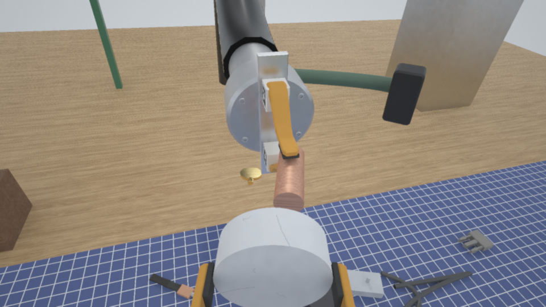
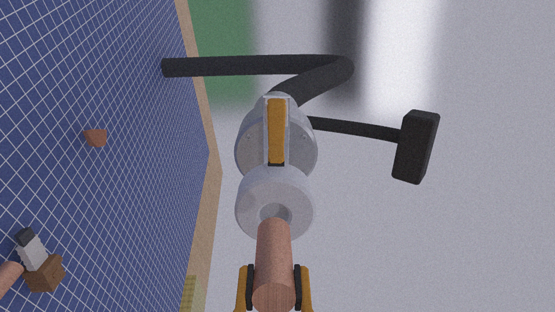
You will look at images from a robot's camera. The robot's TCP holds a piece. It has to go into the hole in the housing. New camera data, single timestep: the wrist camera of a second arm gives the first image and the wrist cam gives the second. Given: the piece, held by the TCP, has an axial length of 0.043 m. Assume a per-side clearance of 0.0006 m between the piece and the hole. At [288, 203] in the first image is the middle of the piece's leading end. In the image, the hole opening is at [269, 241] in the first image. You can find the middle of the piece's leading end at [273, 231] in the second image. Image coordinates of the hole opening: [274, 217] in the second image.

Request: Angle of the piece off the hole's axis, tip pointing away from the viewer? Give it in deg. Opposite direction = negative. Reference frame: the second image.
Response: 5
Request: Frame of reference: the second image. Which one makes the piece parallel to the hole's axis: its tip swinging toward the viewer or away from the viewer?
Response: toward
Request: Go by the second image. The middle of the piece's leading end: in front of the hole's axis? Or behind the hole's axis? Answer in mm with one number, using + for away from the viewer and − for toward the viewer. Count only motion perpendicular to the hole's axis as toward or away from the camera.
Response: -10.1
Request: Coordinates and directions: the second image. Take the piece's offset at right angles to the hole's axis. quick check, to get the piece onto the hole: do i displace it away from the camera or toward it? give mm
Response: away from the camera, 10.1 mm
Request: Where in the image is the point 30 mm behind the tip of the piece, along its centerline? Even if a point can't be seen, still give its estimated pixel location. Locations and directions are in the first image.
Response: [290, 167]
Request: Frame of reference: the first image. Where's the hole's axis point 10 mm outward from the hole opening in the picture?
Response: [269, 225]
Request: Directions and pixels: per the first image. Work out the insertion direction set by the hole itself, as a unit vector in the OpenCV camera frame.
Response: [0.00, 0.59, -0.80]
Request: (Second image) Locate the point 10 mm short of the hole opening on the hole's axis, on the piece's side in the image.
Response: [274, 228]
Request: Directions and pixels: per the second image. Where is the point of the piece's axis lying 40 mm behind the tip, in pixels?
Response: [273, 292]
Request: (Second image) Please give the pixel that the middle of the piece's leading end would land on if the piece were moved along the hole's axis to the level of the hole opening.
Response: [274, 202]
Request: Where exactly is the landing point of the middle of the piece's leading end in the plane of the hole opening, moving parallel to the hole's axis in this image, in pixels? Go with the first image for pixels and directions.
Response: [290, 242]
